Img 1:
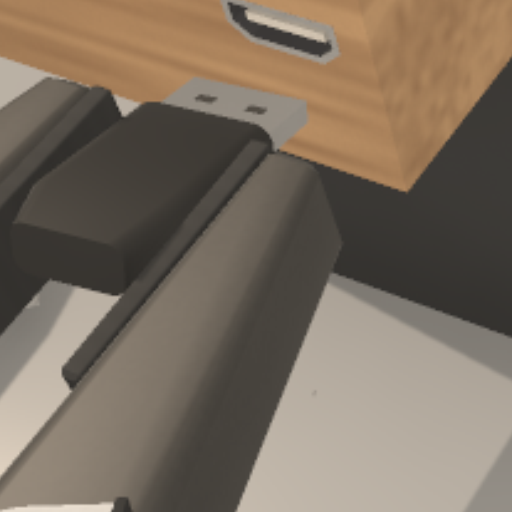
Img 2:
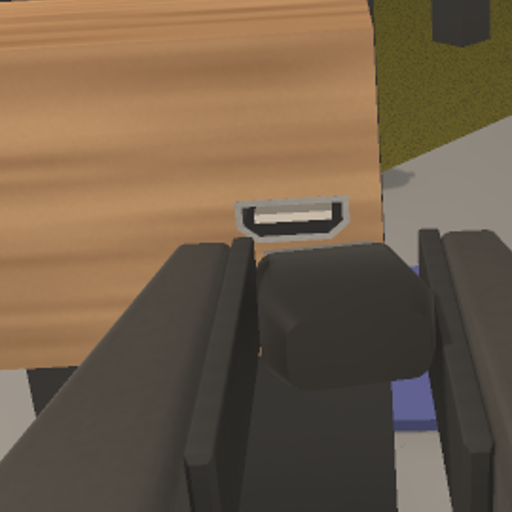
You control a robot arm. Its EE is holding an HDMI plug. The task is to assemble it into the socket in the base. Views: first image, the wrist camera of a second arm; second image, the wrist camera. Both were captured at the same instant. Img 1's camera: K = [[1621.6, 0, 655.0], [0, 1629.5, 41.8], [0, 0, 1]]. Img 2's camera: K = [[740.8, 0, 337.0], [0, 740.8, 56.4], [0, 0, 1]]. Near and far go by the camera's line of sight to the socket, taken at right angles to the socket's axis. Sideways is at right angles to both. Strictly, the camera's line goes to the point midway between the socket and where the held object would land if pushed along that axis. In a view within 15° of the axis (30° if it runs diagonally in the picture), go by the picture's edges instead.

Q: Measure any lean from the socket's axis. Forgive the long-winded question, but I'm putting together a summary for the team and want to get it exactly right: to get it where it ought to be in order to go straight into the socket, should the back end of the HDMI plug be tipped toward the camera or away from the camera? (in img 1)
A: Away
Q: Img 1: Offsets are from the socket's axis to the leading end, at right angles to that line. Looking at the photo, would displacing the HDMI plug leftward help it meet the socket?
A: Yes
